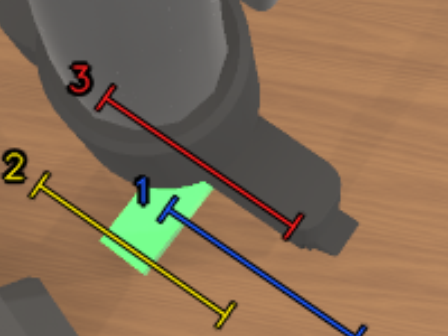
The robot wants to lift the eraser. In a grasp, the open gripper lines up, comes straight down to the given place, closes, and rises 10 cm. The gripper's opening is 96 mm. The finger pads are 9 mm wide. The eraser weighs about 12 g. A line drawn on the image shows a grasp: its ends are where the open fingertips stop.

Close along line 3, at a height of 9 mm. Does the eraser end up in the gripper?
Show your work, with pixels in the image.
Open fingertips: (105, 97) and (293, 226)
Way in: clear.
The fingers overlap it by 3 mm from their tips.
Width at the pads: 22 mm
Once gripped, the pads press on it head-on.
Weight: about 12 g
Center of mass: (163, 205), 24 mm horizontally from the middle of where it's gripped
The pads can hold that.
Answer: Yes
